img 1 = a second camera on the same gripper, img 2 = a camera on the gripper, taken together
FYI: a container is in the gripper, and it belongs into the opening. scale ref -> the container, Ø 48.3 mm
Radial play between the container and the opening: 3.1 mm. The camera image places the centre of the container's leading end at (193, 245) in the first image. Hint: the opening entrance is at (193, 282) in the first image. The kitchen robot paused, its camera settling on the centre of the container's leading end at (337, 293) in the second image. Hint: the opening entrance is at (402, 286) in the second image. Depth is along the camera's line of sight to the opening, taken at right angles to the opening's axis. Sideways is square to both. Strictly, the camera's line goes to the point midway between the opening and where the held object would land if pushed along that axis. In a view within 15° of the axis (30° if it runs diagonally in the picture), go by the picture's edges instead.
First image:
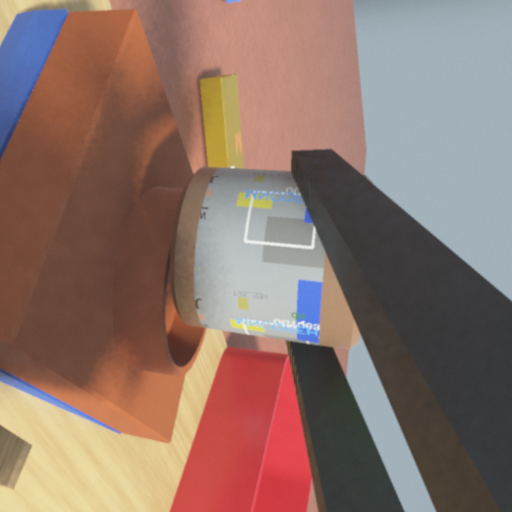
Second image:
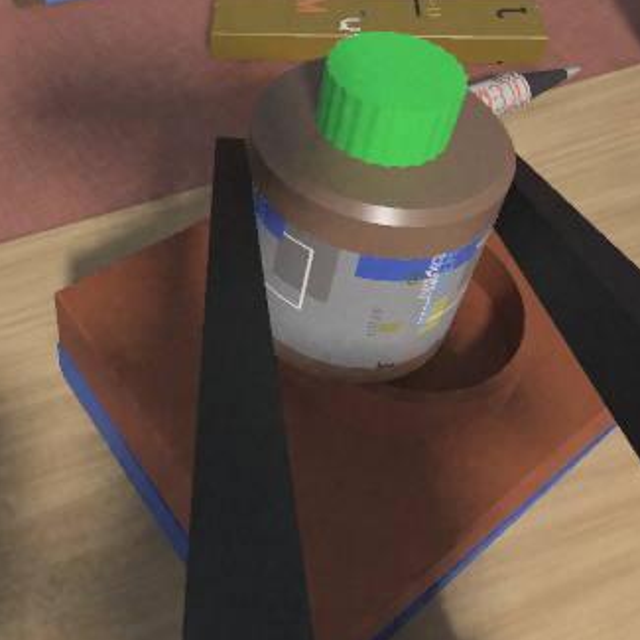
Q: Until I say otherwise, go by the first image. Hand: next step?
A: Shift the container 0.012 m toward the bottom of the picture and 0.012 m further from the camera. Then slide it straight in.
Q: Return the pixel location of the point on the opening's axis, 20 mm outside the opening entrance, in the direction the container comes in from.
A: (254, 289)
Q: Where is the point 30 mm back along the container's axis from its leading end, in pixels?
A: (293, 255)
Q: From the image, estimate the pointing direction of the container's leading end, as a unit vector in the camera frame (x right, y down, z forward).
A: [-0.95, -0.09, 0.31]
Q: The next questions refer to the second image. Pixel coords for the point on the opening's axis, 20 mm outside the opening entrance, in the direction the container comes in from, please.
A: (422, 226)
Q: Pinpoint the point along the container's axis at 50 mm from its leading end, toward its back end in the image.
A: (382, 121)
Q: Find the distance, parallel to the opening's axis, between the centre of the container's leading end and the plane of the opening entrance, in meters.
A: 0.002 m
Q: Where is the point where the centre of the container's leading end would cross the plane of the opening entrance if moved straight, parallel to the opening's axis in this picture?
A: (336, 298)
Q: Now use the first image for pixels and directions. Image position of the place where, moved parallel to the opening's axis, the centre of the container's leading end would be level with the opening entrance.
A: (187, 244)
